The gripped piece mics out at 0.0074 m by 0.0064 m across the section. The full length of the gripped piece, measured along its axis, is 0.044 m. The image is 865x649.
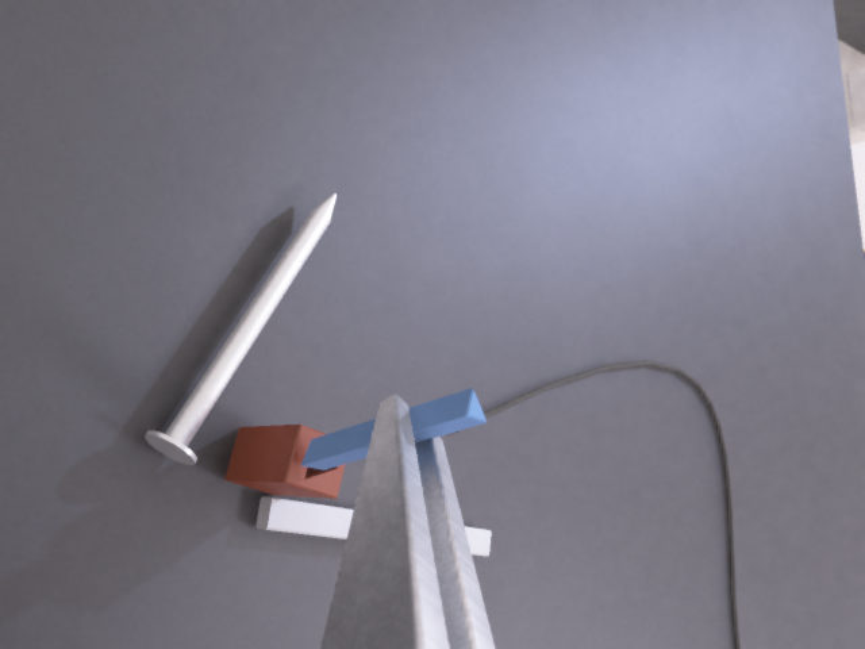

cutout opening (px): [319, 462]
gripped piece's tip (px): [311, 458]
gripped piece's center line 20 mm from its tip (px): [381, 437]
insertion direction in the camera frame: [-0.68, 0.12, 0.72]
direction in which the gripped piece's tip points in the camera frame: [-0.80, 0.31, 0.51]
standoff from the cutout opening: 2 mm
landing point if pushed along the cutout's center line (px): [304, 458]
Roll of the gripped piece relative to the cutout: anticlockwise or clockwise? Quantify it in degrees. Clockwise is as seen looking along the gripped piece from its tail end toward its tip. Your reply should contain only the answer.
20.8° clockwise
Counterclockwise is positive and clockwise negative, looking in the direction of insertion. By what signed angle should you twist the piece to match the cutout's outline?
+20.8°
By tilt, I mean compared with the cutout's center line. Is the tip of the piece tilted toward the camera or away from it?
toward
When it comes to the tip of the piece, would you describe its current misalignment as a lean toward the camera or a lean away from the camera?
Toward
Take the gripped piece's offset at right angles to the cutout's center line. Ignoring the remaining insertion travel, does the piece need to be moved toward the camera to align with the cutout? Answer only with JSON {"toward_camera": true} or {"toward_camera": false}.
{"toward_camera": false}
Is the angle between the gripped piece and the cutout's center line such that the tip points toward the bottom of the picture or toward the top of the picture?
down
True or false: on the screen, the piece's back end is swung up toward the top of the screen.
True
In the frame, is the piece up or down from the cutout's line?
It's up from the line in the frame.
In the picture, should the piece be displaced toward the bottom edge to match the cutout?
Yes
